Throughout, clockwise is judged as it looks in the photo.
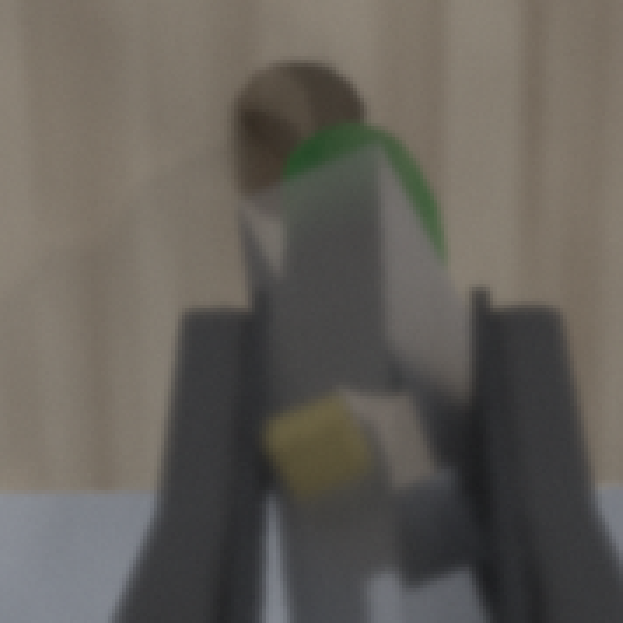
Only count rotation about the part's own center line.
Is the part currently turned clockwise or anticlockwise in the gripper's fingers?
Anticlockwise
